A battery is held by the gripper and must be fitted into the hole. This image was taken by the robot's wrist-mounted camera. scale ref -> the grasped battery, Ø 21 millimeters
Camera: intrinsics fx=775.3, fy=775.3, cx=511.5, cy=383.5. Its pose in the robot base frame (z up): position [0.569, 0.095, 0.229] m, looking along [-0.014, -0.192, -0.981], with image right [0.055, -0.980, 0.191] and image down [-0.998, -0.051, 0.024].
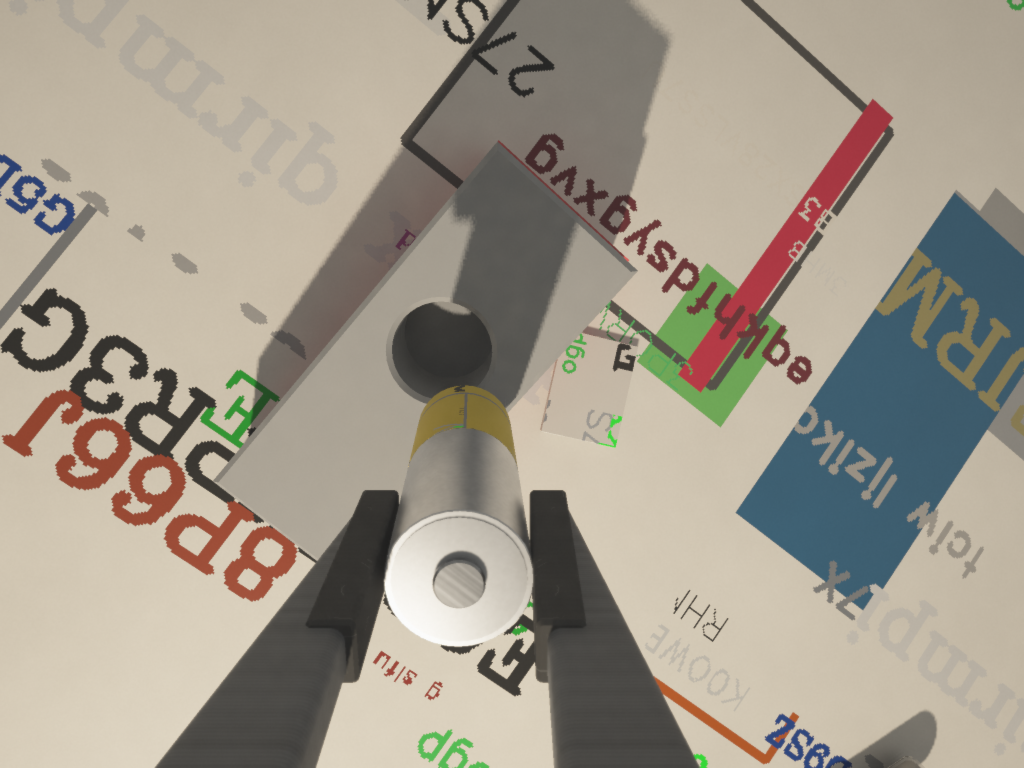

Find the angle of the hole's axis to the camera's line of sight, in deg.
12.9
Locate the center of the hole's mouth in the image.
(441, 352)
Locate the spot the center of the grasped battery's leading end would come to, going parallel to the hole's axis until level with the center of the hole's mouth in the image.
(467, 414)
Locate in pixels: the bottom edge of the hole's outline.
(442, 401)
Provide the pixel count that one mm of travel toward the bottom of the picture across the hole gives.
4.1
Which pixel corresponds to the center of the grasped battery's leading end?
(464, 430)
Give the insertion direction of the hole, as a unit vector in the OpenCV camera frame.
[0.00, -0.24, 0.97]
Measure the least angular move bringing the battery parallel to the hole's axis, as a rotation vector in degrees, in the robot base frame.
[-3, 0, -1]
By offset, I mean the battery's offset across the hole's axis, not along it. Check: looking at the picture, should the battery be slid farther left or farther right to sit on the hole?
Farther left
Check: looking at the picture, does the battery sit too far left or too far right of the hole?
Too far right
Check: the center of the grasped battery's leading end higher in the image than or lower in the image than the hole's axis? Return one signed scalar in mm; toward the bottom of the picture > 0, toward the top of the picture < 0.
15.3
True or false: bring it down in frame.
False
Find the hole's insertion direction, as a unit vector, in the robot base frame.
[0.23, -0.17, -0.96]
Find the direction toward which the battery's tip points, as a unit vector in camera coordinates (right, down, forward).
[-0.05, -0.24, 0.97]
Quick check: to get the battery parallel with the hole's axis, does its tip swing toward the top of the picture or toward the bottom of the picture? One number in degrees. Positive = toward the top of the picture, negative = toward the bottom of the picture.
0.1
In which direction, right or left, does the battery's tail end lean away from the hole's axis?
Right
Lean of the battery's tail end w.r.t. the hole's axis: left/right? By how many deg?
2.8° right
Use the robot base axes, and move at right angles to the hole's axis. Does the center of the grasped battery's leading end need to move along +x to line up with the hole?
Yes
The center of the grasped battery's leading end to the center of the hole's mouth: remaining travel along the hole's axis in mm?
Can't tell exactly when looking along the axis: probably 8 to 27 mm. A side view would settle it.
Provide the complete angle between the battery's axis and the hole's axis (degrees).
2.8
